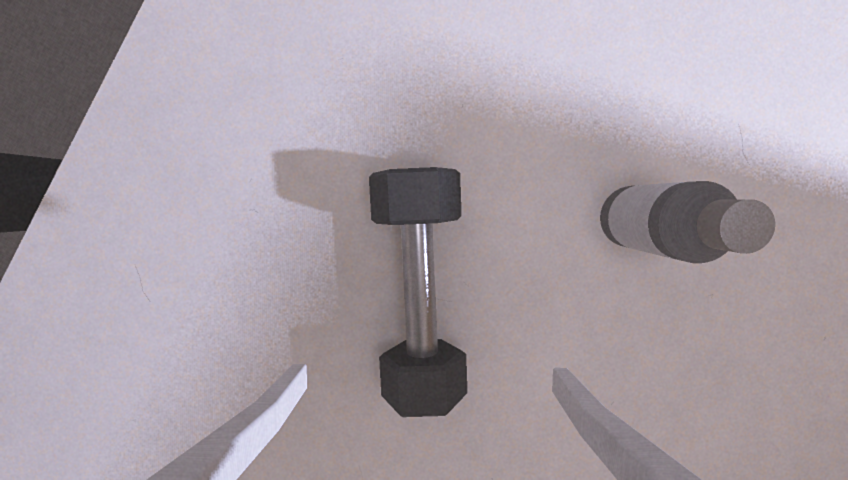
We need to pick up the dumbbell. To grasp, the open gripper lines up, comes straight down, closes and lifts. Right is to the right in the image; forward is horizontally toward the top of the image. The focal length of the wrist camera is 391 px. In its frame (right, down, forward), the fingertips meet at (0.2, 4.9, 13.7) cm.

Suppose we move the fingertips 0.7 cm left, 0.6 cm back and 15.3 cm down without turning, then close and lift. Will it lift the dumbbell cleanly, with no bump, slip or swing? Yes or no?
No

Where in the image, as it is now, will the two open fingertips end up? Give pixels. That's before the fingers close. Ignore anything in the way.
(362, 291) and (478, 292)

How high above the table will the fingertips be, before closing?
3.6 cm

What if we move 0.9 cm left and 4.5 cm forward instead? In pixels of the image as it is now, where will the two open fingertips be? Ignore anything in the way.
(277, 248) and (531, 251)

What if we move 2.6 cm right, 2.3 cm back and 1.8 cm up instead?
(374, 473) and (653, 478)

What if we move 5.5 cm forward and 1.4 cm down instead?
(314, 219) and (545, 221)

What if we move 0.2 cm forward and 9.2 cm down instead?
(356, 303) and (503, 304)
